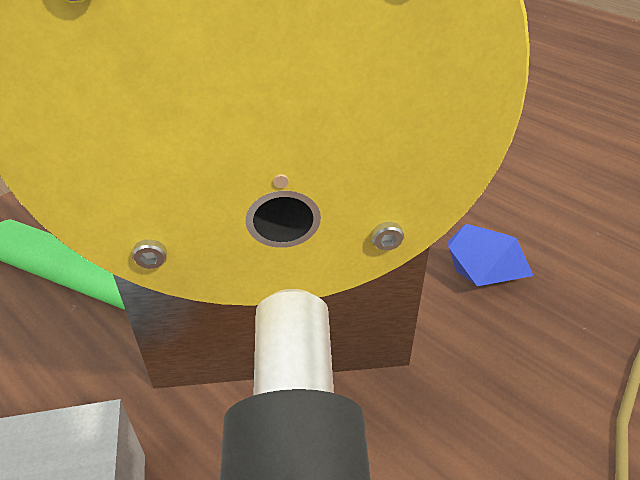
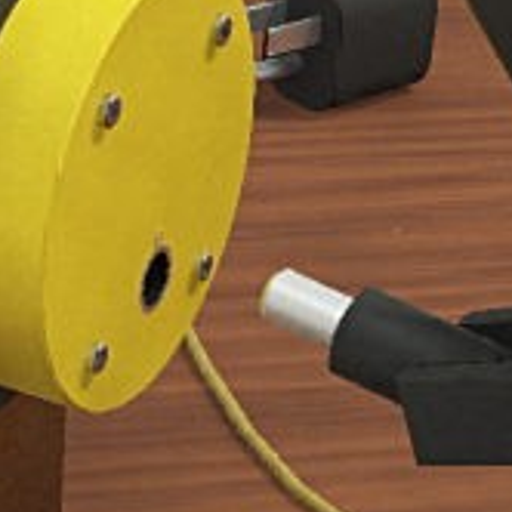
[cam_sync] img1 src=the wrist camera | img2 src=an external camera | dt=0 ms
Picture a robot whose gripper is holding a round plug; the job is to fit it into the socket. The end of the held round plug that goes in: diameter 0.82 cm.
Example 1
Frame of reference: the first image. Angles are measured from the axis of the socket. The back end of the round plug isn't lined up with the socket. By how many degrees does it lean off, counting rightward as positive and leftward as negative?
-3°
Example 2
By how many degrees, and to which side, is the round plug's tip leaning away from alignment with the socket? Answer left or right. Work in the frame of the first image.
3 degrees, right
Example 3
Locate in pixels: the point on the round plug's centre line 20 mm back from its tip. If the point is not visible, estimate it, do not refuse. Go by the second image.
[387, 346]
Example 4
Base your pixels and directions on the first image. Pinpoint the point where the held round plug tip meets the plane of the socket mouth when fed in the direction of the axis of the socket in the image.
[282, 200]
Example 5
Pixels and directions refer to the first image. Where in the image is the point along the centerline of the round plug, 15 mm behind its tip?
[294, 430]
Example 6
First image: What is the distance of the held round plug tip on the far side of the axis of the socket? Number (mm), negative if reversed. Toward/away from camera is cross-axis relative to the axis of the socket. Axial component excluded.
-3.6
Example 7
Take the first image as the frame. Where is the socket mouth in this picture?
[283, 220]
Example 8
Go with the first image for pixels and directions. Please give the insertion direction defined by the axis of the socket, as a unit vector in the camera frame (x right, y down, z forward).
[-0.10, -0.68, 0.73]
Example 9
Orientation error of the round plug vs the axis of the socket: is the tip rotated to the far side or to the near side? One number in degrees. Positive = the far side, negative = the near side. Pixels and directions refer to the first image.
-7
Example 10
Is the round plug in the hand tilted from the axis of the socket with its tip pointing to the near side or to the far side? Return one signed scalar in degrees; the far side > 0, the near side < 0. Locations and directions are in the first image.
-7
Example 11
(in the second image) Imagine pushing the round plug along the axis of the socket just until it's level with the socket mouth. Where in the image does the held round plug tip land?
[157, 257]
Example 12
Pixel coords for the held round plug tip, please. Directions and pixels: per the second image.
[270, 292]
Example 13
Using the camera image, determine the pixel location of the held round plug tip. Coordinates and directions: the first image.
[291, 303]
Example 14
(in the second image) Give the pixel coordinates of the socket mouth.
[155, 279]
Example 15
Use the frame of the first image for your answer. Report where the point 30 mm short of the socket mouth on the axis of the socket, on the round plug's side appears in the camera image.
[300, 406]
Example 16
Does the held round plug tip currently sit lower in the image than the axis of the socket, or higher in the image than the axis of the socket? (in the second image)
Higher
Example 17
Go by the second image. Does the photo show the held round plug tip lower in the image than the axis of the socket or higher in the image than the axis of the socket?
Higher
